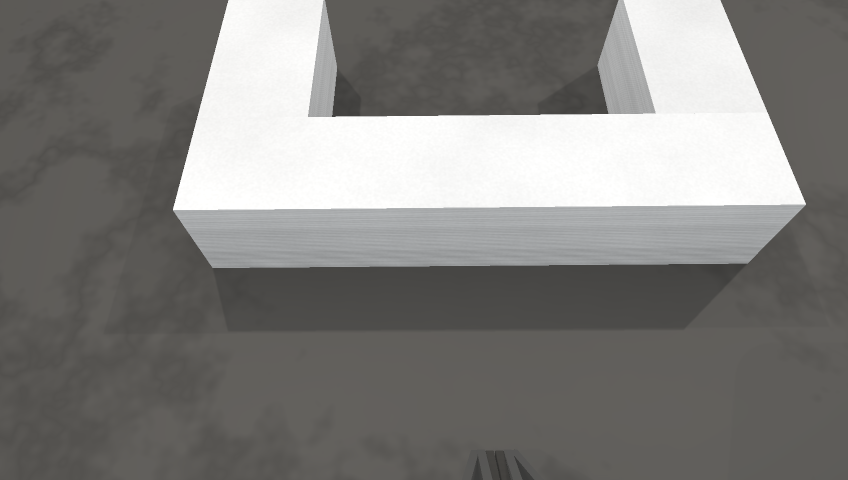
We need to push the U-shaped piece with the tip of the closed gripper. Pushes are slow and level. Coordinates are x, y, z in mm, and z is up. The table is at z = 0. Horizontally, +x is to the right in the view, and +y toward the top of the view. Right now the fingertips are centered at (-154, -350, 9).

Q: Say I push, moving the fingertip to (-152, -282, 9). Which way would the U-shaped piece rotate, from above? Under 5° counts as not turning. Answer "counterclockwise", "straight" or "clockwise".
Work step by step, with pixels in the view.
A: The push goes from (493, 470) to (482, 188).
In the view, it goes mostly up.
The center of mass is at (477, 147). Projected to the push's height, it's at (476, 158).
The push's line passes through the center of mass.
Pushing up, through the center of mass, slides it with almost no turn.
Answer: straight

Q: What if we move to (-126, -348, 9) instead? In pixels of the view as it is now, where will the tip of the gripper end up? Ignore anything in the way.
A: (633, 460)
